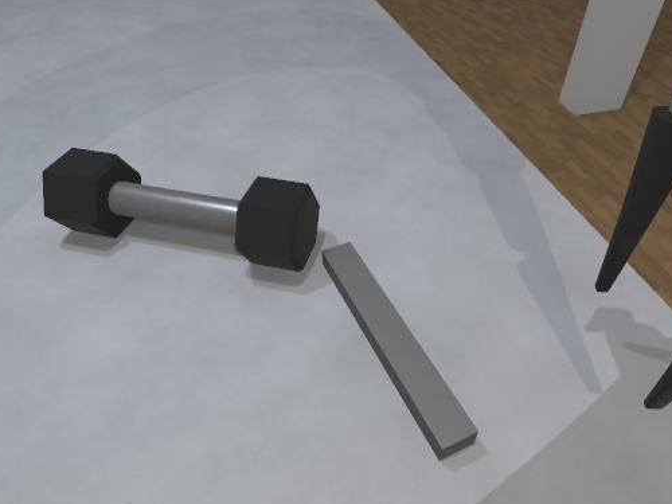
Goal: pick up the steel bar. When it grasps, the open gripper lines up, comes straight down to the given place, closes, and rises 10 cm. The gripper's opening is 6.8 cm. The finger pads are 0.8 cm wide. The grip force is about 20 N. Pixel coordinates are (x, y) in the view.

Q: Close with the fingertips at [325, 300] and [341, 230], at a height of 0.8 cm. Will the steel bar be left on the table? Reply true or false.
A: true
